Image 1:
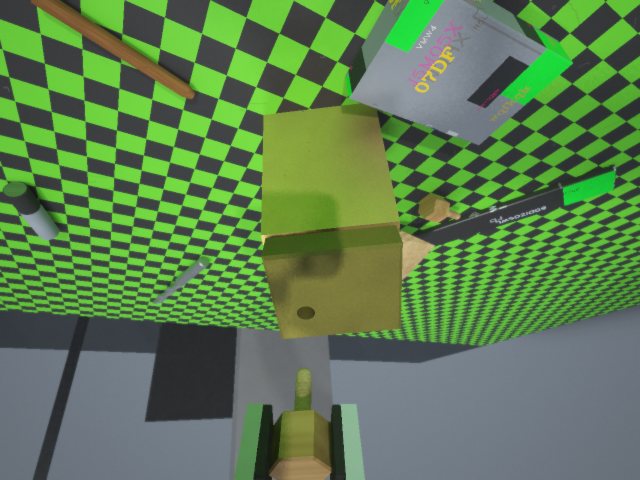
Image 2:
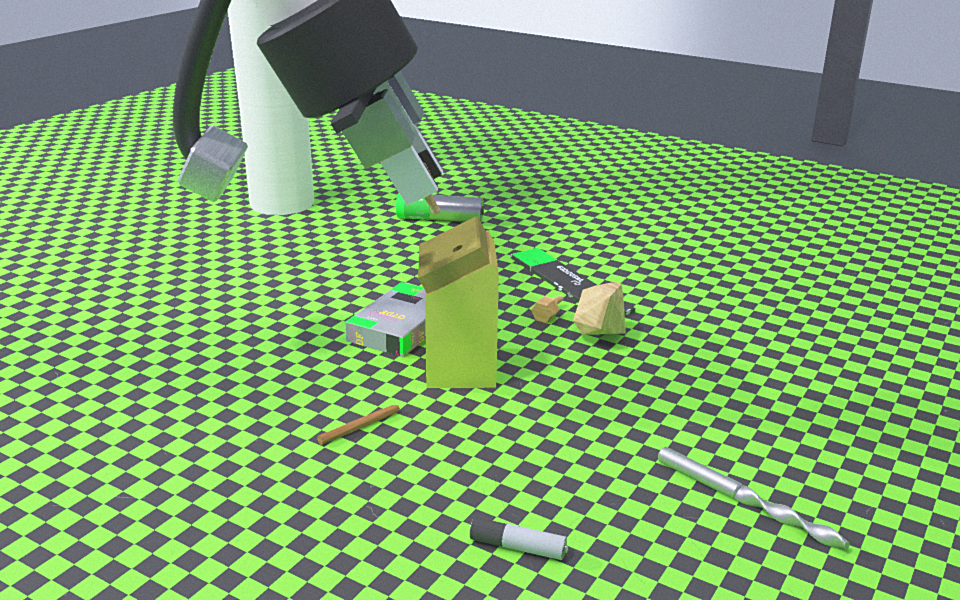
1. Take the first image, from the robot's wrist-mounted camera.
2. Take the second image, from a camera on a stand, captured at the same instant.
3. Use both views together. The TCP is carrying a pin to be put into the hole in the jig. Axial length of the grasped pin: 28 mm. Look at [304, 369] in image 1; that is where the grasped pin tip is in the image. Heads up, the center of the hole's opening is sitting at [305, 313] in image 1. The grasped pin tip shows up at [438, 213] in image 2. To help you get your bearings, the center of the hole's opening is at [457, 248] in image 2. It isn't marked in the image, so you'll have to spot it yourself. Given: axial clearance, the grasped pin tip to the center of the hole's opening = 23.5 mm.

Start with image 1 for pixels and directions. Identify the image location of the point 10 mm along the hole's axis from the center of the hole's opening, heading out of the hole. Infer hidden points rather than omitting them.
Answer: [305, 334]
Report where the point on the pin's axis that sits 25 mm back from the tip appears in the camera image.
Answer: [300, 457]
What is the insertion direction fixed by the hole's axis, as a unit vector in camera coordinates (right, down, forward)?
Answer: [-0.01, -0.54, 0.84]
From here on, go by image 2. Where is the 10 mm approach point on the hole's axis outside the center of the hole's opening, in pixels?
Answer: [449, 233]
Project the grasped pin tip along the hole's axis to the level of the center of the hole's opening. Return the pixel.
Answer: [457, 248]
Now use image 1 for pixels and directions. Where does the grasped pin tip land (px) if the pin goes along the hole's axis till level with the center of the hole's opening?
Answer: [305, 313]
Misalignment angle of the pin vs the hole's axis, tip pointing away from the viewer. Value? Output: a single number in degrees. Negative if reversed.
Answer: 0
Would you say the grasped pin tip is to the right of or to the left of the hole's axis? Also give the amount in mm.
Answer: left, 0.1 mm
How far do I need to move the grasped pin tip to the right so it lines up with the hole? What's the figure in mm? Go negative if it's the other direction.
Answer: 0.1
